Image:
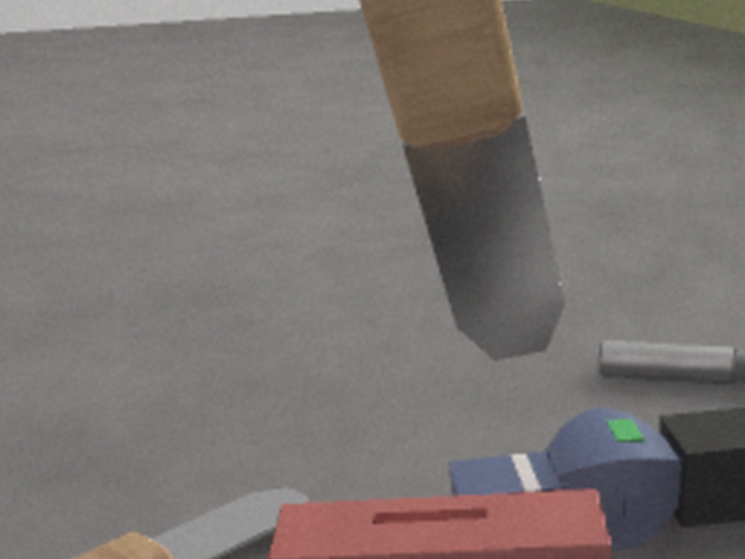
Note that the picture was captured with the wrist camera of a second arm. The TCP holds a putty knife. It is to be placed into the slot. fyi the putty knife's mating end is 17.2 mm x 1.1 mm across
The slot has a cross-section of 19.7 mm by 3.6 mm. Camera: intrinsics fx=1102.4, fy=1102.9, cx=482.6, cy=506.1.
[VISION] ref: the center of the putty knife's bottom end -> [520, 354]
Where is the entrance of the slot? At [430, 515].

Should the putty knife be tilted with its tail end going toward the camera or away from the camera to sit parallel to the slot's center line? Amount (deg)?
15° away
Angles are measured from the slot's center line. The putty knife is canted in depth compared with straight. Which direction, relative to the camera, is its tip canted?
Away from the camera
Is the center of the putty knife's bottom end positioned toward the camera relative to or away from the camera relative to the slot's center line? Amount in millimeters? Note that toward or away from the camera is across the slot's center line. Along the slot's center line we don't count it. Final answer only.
1 mm away
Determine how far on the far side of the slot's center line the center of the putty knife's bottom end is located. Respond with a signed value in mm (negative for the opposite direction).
+1
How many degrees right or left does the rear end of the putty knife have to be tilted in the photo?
11° right.
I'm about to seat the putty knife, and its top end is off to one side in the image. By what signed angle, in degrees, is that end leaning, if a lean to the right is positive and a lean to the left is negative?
-11°
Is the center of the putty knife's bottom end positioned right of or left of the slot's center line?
Right
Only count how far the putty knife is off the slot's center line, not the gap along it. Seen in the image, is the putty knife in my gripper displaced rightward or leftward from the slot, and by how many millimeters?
Rightward, 16 mm
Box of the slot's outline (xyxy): [372, 508, 488, 523]
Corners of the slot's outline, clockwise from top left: [373, 513], [487, 508], [488, 518], [372, 523]
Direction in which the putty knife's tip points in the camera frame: [0.22, 0.69, 0.69]
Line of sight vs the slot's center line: 60°
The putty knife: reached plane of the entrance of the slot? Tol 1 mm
No
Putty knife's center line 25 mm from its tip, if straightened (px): [517, 197]
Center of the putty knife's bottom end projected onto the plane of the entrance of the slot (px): [522, 510]
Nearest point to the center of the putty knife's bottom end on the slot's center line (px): [420, 360]
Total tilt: 19°
